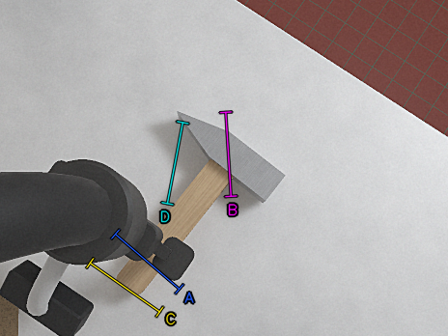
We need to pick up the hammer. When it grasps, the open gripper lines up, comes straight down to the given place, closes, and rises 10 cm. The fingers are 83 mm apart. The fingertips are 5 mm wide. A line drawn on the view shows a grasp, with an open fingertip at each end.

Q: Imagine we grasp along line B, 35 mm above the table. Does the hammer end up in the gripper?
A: No.
